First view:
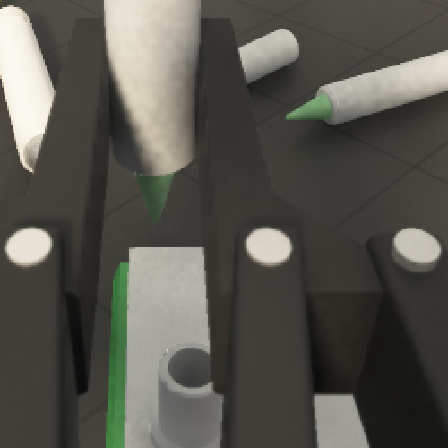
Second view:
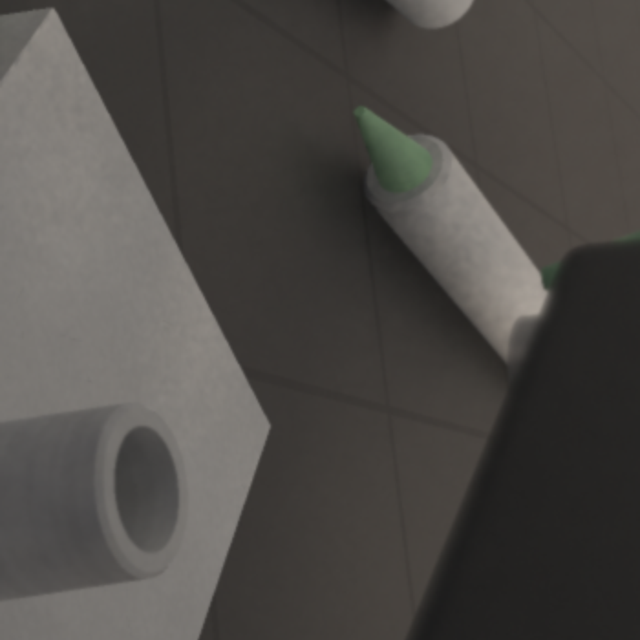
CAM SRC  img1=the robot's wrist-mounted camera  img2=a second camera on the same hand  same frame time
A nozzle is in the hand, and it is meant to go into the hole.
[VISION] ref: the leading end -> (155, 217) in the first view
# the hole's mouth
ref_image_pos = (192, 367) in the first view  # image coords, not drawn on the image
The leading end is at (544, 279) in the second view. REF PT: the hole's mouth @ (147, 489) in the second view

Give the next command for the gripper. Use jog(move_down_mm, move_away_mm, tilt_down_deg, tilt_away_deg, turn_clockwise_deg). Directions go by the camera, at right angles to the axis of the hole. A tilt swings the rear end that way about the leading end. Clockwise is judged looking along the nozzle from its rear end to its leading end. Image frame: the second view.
jog(10.9, -2.2, -1, 2, 0)
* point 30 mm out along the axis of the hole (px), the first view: (196, 251)
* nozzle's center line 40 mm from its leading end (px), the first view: (152, 22)
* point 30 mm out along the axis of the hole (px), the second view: (556, 427)
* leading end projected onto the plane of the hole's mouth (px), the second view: (143, 339)
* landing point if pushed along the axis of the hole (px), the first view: (155, 331)
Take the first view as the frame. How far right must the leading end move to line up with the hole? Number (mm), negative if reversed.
+7.4
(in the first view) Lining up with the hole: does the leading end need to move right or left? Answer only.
right
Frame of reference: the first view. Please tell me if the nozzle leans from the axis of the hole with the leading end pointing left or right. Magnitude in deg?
0 deg
